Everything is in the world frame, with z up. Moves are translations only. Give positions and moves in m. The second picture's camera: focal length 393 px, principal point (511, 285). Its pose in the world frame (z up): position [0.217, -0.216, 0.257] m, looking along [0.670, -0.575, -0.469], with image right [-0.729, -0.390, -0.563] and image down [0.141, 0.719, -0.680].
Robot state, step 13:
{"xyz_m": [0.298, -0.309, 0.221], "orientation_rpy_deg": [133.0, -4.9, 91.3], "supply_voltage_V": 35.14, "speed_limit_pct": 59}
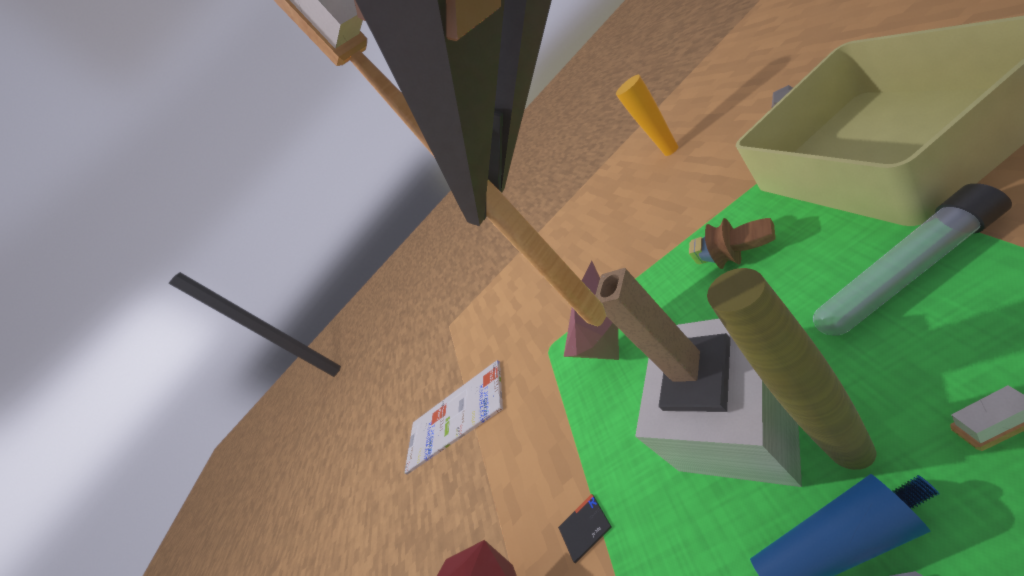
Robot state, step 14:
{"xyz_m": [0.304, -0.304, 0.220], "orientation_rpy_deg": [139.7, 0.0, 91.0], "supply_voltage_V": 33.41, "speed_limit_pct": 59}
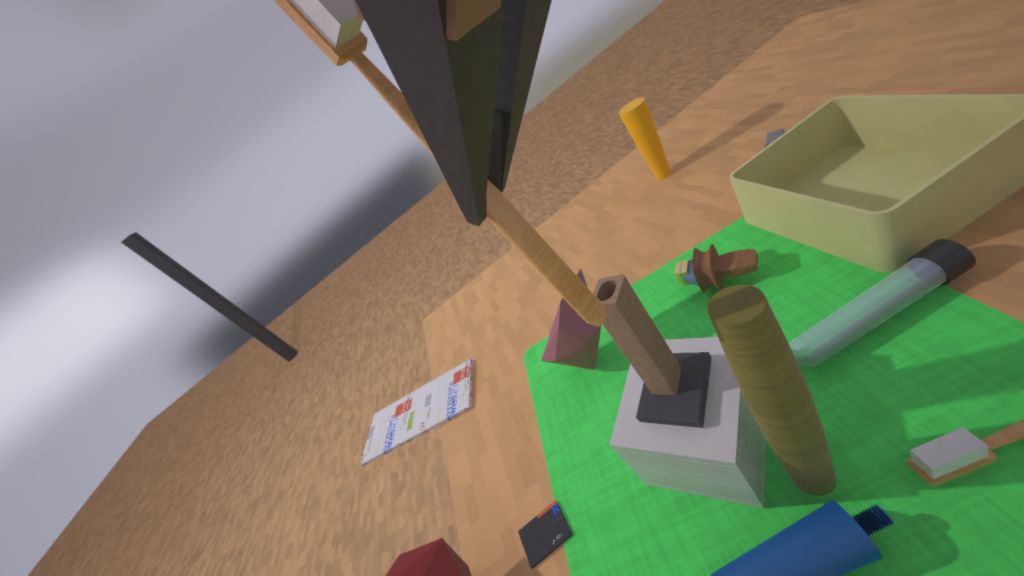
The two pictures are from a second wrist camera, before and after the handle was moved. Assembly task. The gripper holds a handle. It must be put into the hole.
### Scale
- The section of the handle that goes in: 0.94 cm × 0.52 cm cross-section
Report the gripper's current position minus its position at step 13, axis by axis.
[0.006, 0.005, -0.001]

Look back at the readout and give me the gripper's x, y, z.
[0.304, -0.304, 0.220]

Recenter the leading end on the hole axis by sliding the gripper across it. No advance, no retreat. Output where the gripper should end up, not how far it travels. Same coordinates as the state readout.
[0.318, -0.336, 0.220]
